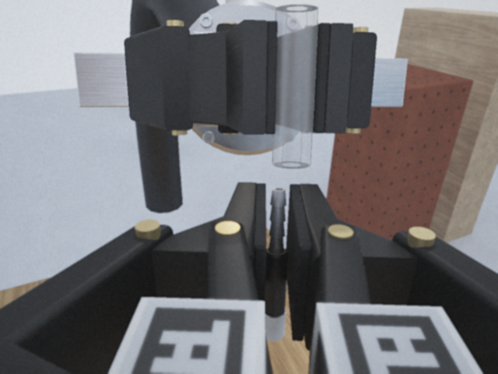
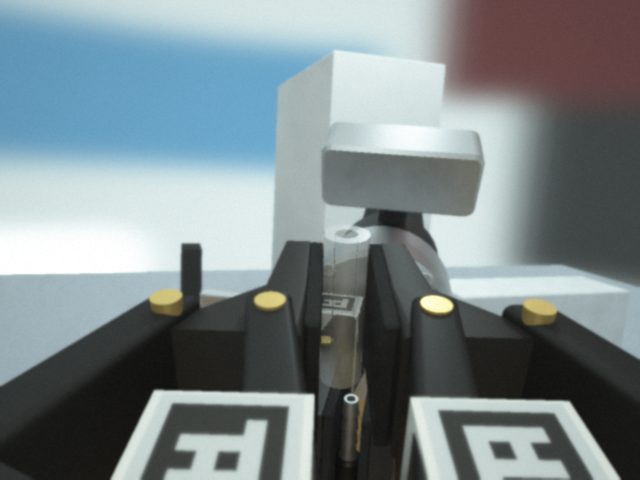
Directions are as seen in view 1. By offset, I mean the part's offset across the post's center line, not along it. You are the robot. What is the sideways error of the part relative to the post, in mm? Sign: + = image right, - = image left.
+2.8 mm
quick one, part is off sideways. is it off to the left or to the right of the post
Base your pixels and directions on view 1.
to the right
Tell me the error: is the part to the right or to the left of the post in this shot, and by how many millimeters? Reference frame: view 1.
To the right, 2.8 millimeters
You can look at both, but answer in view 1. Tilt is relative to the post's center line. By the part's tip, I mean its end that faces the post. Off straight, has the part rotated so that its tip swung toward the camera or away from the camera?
Toward the camera
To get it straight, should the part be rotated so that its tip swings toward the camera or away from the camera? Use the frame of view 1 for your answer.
Away from the camera
